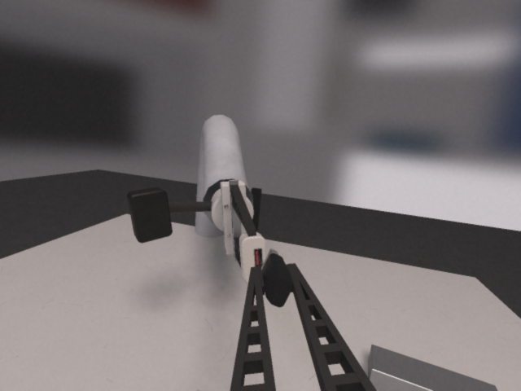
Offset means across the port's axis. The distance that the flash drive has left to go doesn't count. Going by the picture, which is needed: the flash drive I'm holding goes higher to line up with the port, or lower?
lower
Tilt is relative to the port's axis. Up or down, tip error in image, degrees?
Up 2°
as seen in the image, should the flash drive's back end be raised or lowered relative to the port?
it should be raised.
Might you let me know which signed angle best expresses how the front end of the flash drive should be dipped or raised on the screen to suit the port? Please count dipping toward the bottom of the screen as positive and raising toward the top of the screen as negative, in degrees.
+2°
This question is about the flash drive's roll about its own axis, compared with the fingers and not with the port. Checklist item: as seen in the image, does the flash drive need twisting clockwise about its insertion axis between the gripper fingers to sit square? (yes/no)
No
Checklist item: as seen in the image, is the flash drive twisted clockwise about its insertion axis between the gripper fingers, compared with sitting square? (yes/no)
Yes
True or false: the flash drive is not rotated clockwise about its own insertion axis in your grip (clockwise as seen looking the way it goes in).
False
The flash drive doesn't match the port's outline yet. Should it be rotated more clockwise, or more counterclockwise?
It should be rotated more counterclockwise.
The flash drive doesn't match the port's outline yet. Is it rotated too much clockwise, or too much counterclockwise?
It's rotated too much clockwise.
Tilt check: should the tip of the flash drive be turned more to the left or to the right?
left
